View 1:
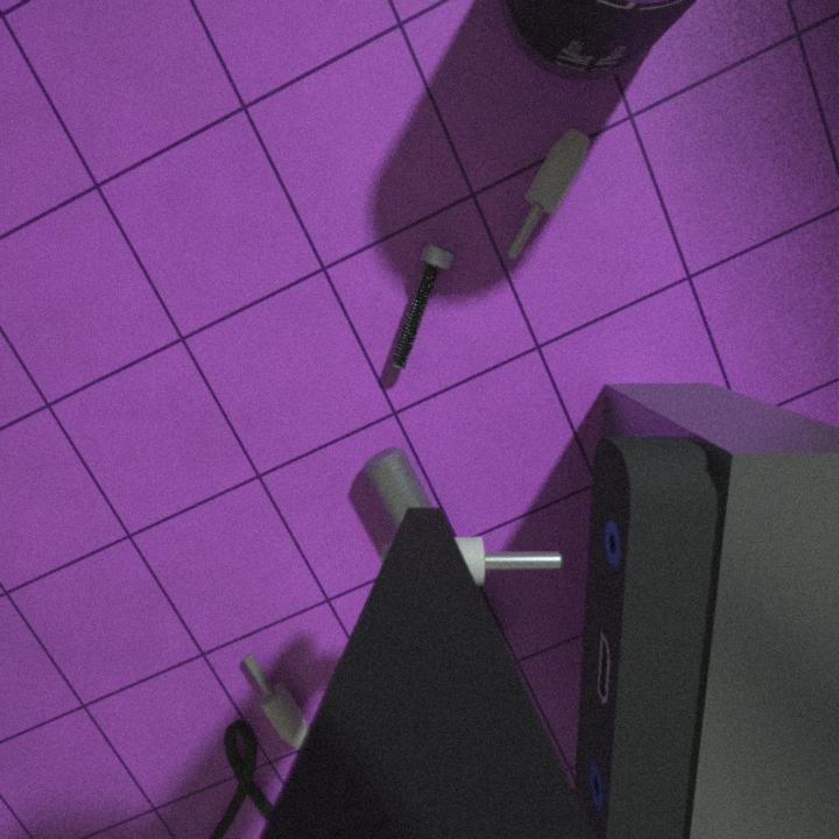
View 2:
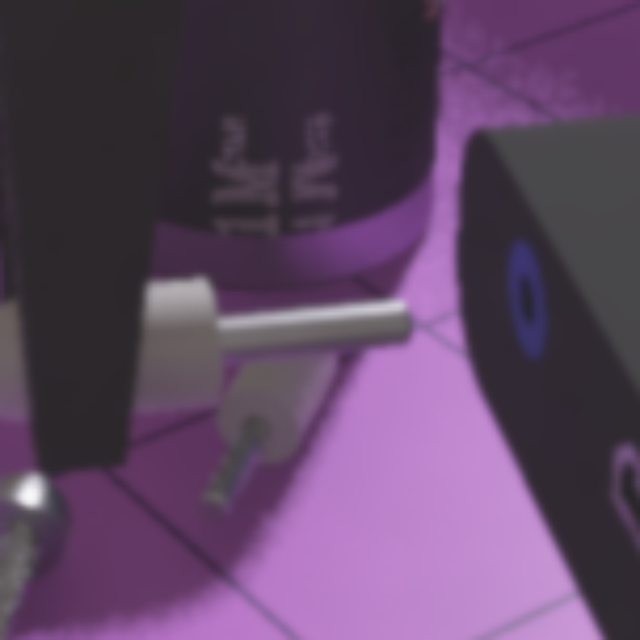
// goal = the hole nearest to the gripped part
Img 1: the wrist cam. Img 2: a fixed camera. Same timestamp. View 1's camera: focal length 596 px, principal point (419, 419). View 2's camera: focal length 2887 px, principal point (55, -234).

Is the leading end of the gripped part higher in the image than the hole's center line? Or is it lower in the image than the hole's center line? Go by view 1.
Lower
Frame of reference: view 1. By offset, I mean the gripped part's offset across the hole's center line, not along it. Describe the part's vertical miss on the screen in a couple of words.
Too far down
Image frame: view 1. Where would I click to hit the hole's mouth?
(612, 543)
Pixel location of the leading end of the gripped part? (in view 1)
(560, 560)
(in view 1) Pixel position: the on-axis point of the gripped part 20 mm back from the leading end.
(473, 561)
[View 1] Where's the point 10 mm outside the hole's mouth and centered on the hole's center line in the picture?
(568, 544)
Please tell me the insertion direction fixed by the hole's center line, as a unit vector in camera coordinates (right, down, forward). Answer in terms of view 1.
[1.00, -0.01, -0.01]
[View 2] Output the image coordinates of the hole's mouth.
(527, 299)
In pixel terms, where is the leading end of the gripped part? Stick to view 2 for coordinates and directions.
(409, 323)
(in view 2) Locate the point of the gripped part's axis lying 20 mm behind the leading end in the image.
(187, 344)
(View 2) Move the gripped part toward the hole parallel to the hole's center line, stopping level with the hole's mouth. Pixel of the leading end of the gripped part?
(539, 310)
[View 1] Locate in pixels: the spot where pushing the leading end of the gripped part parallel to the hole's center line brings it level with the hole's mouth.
(613, 559)
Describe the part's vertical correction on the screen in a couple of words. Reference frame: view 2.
Move it up
